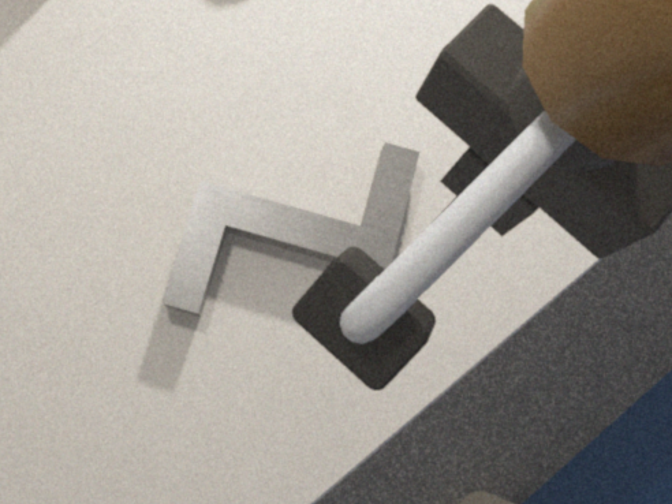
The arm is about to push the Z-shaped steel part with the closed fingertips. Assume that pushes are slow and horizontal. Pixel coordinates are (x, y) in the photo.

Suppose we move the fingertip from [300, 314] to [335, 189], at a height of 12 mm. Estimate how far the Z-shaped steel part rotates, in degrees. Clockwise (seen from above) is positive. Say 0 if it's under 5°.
-32
